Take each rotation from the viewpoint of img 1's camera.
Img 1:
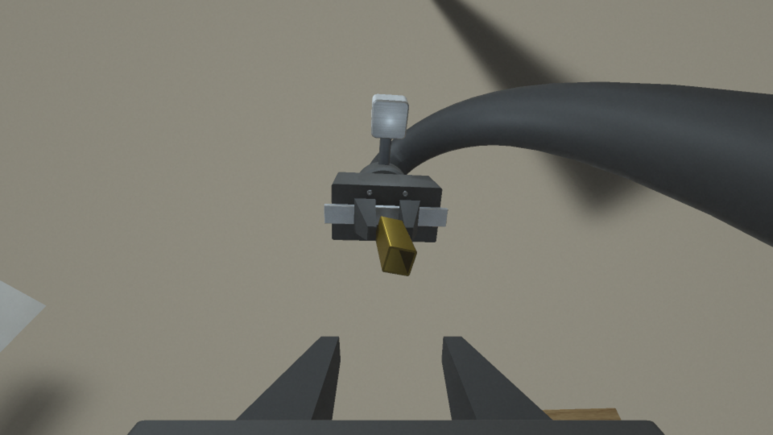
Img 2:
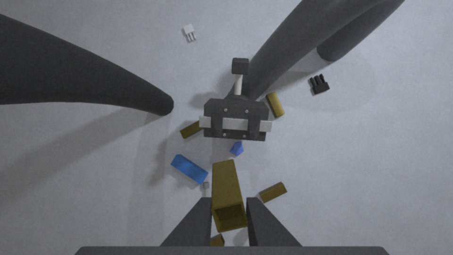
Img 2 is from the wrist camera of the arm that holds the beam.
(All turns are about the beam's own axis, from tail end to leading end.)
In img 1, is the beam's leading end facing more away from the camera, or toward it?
Toward
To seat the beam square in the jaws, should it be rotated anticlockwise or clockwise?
Anticlockwise
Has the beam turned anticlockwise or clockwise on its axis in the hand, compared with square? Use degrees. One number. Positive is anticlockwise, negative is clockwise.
-12.2
